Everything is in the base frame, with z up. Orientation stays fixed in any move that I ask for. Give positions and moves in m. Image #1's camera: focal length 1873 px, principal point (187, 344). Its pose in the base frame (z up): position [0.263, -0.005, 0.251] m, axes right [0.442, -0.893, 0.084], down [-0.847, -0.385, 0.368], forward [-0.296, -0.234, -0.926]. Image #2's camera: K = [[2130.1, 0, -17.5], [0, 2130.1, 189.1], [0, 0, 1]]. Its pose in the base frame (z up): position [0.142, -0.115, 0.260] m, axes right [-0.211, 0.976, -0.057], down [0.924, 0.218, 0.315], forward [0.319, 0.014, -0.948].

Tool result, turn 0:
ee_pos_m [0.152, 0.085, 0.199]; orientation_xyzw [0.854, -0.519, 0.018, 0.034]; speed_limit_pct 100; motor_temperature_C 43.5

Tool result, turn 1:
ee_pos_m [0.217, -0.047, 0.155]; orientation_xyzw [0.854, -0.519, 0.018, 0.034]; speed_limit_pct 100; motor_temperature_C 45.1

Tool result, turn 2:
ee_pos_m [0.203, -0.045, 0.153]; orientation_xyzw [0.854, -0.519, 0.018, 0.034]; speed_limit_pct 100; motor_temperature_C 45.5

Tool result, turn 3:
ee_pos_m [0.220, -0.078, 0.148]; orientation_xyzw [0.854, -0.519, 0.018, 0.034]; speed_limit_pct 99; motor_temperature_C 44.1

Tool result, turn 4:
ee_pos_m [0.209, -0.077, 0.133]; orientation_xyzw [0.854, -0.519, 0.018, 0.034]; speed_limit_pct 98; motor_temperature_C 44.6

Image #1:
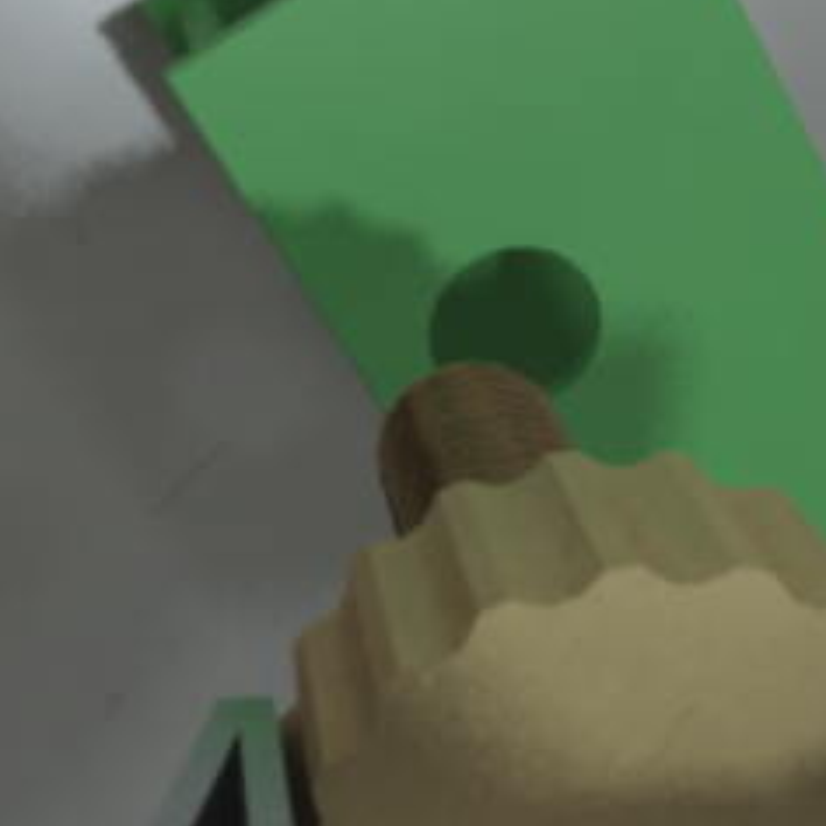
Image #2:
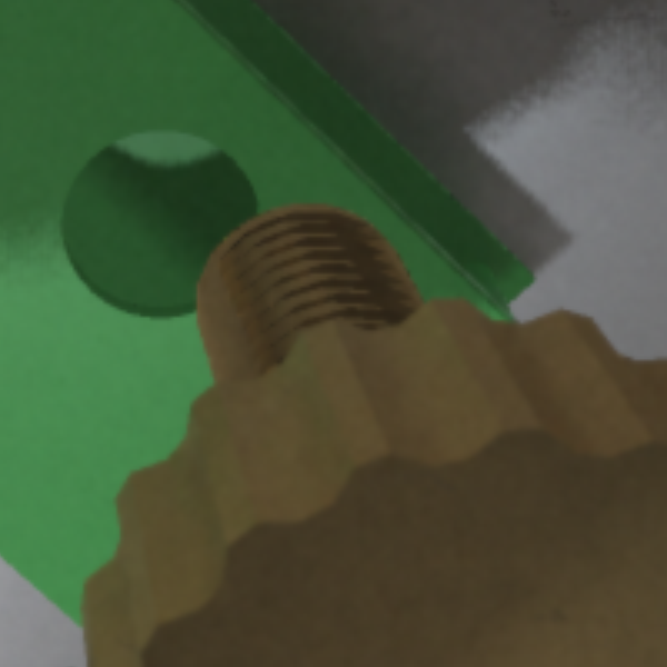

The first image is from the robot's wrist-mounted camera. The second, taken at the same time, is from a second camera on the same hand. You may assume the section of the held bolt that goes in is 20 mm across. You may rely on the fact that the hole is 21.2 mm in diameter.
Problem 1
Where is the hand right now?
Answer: [0.209, -0.077, 0.133]
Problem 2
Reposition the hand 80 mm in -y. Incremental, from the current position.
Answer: [0.000, -0.080, 0.000]
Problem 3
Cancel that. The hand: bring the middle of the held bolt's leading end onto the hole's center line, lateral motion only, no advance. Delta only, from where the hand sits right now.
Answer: [0.006, -0.011, 0.000]
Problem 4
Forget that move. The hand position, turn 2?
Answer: [0.203, -0.045, 0.153]
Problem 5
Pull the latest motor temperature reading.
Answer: 44.6 C
